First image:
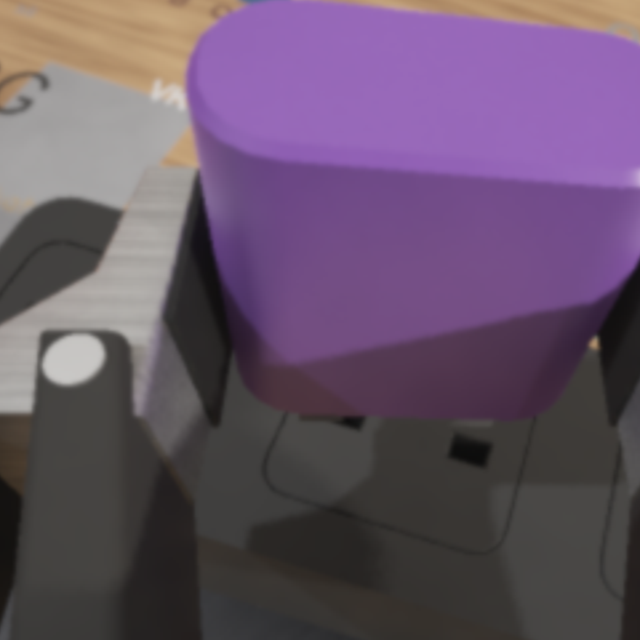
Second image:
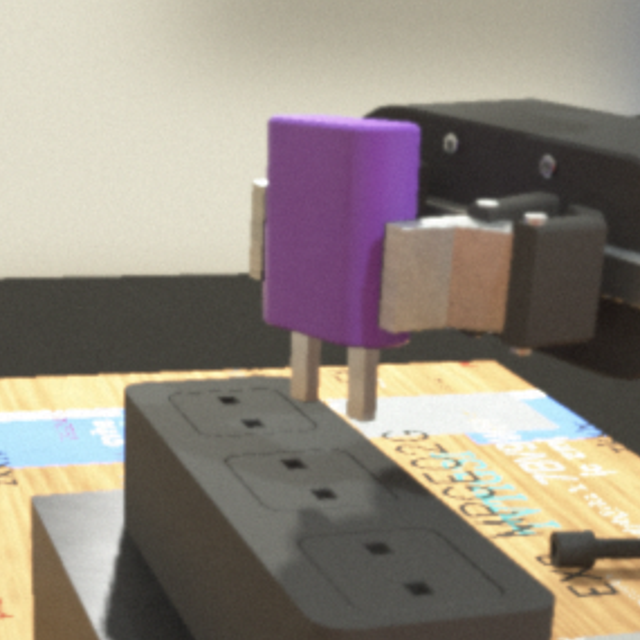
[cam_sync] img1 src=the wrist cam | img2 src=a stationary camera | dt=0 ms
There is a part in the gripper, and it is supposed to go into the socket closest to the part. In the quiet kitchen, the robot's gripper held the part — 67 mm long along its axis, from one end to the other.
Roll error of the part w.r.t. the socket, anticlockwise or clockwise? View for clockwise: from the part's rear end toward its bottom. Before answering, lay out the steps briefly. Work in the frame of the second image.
Across its bottom, its midline runs from (325, 410) to (338, 408)
Matched to the socket, that would run from (324, 410) to (340, 409)
So it's rolled about 17° anticlockwise
=> anticlockwise
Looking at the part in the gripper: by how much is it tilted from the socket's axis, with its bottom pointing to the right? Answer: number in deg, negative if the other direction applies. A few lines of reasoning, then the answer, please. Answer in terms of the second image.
Bottom at (332, 409)
50 mm back along its center line: (339, 195)
If it were straight, that would be at (342, 196)
The difference has a component of 3.6 px to the left
At about 4.42 px/mm, that's 3.6 / 4.42 = 0.8 mm
Its rear end leans asin(0.8 / 50) = 1° that way, so its bottom points to the right
=> 1
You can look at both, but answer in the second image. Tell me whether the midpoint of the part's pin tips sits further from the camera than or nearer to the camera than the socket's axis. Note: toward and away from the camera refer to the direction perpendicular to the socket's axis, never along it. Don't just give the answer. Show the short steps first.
The second image: bottom at (332, 409), socket at (308, 478)
The first image: bottom at (396, 412), socket at (407, 431)
Let g be the gap along the axis, d the offset away from the second image's camera, and s the offset to the right in the second image
s ≈ 4.9 mm
In the second image it looks 16.5 mm out along the axis: 0.94 g + 0.33 d = 16.5
In the first image it looks -1.8 mm across the axis (right is positive): 0.83 d - 0.55 s = -1.8
Solving: g = 17.2 mm, d = 1.1 mm
=> further
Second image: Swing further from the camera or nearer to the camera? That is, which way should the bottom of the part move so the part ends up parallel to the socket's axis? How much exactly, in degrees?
further, 3 degrees
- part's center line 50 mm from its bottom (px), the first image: (434, 205)
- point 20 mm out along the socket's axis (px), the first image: (412, 376)
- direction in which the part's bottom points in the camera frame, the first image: [-0.16, 0.57, 0.81]
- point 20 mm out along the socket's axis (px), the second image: (312, 398)
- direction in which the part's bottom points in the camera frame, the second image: [-0.02, 0.96, 0.30]
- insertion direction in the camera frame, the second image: [-0.04, 0.94, 0.34]
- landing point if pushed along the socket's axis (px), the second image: (328, 478)
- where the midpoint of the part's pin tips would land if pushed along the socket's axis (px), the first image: (393, 456)
